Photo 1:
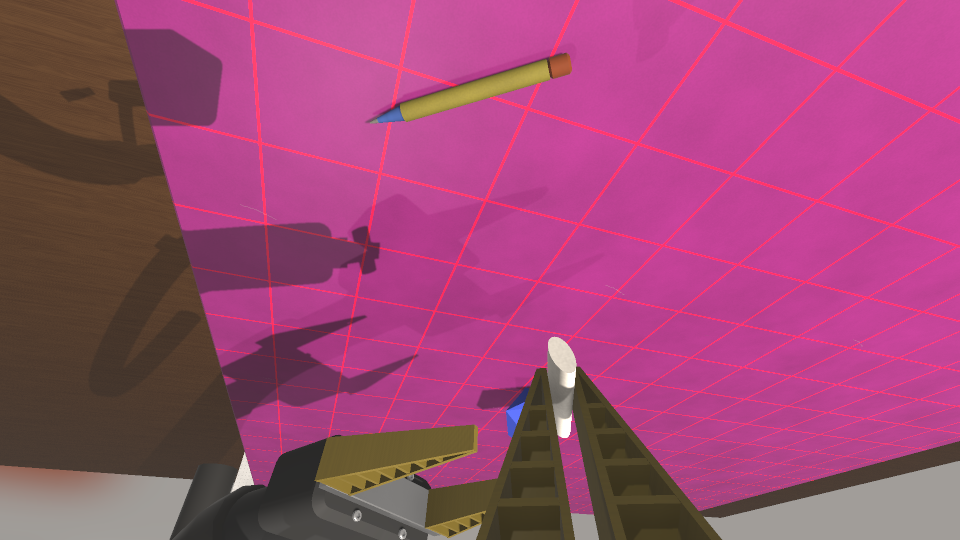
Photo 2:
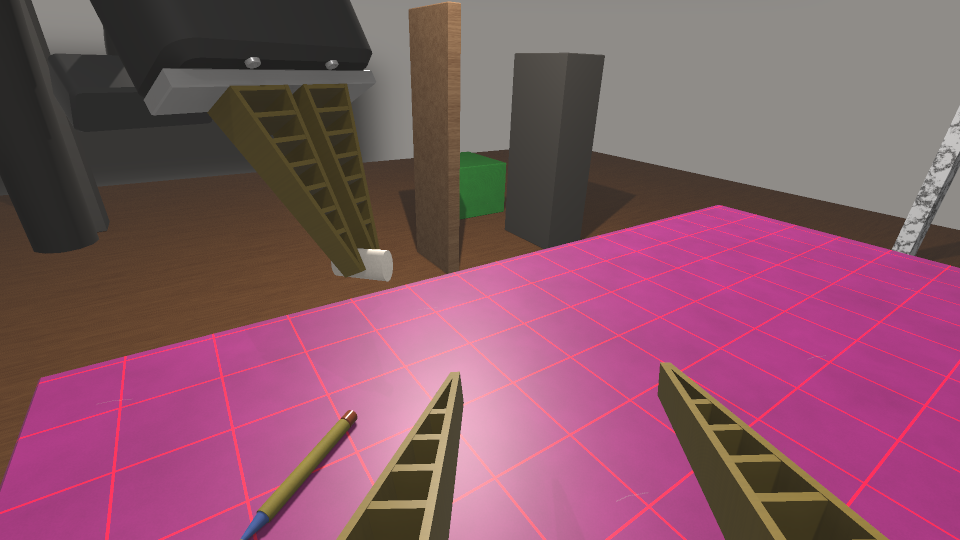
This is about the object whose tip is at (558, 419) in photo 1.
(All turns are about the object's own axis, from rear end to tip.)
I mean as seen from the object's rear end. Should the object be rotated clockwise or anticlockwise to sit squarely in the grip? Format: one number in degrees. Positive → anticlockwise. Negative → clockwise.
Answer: -15
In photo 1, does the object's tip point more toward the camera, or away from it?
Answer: away
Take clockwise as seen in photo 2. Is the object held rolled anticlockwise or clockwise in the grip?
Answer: clockwise
